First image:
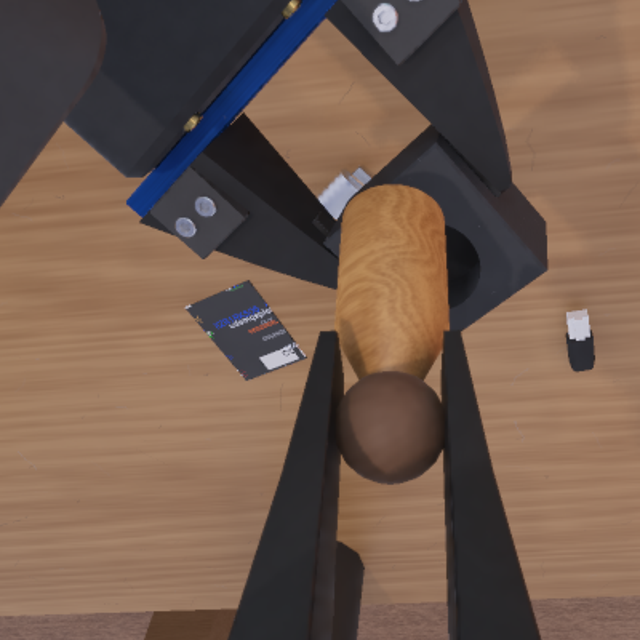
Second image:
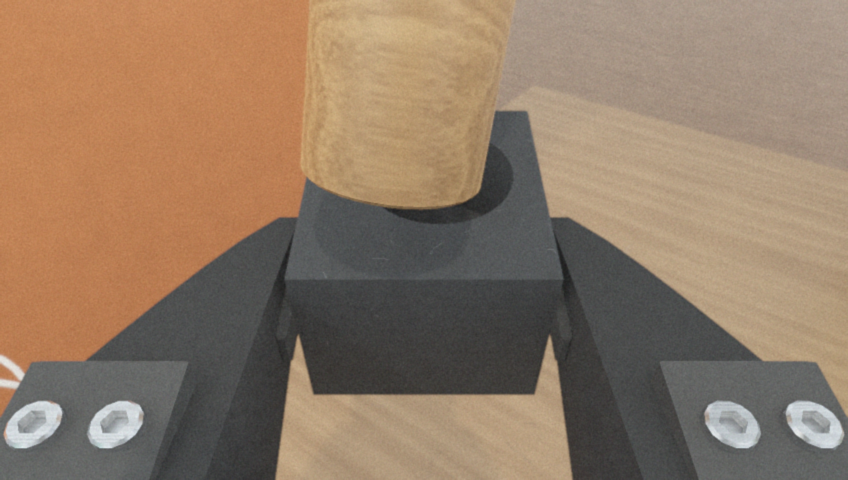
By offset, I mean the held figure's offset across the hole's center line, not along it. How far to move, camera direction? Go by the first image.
14 mm away from the camera.
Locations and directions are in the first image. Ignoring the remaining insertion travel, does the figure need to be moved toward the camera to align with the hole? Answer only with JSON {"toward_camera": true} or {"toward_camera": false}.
{"toward_camera": false}
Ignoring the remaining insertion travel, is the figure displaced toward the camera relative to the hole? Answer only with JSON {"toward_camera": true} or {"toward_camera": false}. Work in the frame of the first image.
{"toward_camera": true}
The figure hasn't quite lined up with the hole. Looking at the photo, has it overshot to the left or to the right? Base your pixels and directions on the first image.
It has overshot to the left.
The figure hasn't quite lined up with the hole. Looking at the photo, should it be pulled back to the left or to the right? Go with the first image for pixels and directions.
It should be pulled back to the right.
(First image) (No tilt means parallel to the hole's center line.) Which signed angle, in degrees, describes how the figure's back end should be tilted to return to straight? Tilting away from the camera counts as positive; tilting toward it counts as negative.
-17°
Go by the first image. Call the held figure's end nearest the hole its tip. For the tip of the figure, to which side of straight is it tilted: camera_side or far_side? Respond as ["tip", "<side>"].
["tip", "camera_side"]
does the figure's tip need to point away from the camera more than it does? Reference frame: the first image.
yes
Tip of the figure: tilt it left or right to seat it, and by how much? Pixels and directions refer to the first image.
Right by 13°
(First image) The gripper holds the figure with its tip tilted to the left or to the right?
The tip is tilted to the left.
